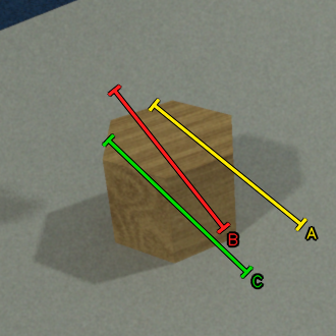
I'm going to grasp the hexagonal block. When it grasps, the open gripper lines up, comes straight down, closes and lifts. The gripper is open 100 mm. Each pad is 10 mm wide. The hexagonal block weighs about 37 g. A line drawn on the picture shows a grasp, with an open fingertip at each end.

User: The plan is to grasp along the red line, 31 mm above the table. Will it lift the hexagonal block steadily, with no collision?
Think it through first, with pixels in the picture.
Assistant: Open fingertips: (114, 90) and (223, 228)
Way in: clear.
The fingers overlap it by 6 mm from their tips.
Width at the pads: 44 mm
Once gripped, the pads press on it head-on.
Weight: about 37 g
Center of mass: (173, 178), 3 mm horizontally from the middle of where it's gripped
The pads can hold that.
Answer: Yes.
